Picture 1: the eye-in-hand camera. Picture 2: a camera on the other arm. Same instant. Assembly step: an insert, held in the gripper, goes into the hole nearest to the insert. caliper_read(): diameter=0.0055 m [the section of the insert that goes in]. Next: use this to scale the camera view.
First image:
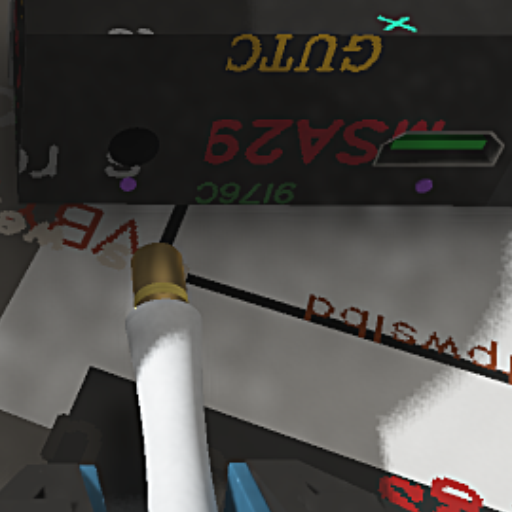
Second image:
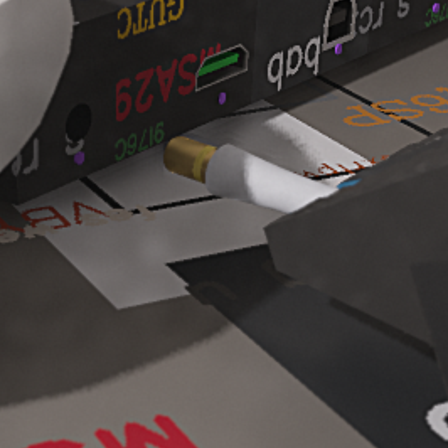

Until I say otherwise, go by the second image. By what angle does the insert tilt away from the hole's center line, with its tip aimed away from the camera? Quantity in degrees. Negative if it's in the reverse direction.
3
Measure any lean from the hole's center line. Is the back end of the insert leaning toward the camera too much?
Yes
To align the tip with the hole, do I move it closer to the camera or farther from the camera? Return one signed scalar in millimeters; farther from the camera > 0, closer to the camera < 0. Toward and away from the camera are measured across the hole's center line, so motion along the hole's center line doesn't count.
-0.3
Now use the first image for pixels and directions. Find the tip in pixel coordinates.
(156, 259)
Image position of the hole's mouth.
(133, 147)
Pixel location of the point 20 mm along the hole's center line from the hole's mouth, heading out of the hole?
(155, 267)
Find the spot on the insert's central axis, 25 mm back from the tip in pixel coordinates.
(177, 465)
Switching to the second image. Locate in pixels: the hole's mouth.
(78, 122)
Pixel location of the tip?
(175, 153)
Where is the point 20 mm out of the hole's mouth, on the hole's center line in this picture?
(181, 155)
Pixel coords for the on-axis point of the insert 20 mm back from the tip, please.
(285, 191)
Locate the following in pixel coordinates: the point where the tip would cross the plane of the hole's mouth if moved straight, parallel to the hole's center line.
(79, 123)
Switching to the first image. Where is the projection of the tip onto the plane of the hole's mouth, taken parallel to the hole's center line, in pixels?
(135, 148)
